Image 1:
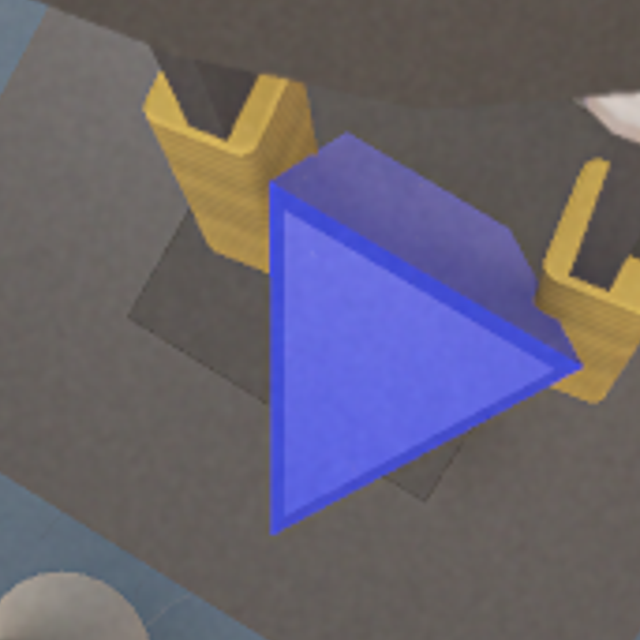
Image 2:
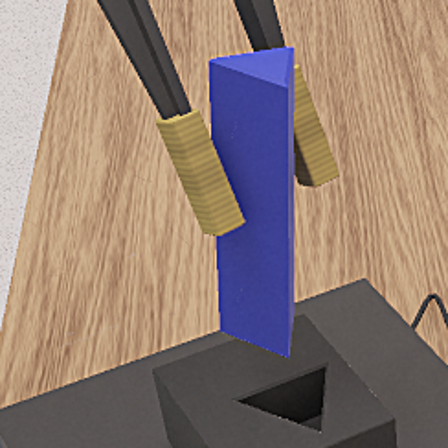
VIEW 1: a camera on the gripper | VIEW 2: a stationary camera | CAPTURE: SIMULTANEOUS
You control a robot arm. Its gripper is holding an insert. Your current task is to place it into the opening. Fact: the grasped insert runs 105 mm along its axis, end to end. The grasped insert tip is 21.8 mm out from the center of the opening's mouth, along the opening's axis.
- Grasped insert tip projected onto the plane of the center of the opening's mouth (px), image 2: (274, 381)
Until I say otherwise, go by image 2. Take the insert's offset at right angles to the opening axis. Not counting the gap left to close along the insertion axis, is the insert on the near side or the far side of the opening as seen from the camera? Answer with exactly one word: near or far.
far
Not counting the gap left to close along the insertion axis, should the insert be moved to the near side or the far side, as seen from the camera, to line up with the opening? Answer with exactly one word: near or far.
near
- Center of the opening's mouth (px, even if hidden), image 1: (390, 285)
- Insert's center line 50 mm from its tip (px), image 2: (266, 215)
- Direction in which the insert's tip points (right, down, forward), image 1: [0.01, -0.17, 0.98]
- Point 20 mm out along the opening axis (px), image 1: (375, 296)
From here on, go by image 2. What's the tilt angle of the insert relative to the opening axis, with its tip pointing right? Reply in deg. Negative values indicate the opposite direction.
-5.8
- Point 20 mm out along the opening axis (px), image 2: (288, 355)
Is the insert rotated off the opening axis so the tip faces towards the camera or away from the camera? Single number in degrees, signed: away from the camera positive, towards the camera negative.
-2.0
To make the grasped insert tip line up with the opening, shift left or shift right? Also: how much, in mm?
Right, 6.1 mm
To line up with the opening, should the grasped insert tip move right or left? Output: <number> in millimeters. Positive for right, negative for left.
6.1
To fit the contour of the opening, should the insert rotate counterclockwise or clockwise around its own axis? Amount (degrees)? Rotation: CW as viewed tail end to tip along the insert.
Clockwise, 0.4°
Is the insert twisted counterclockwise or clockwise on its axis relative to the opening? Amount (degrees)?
Counterclockwise, 0.4°
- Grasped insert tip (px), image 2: (268, 335)
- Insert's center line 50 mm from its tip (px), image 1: (392, 271)
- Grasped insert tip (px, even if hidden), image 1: (400, 226)
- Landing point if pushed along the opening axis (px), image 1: (414, 220)
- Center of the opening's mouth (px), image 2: (294, 397)
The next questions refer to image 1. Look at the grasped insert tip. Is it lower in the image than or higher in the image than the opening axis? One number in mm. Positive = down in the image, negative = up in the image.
-11.1
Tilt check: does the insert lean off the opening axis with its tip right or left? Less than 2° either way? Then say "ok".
Left
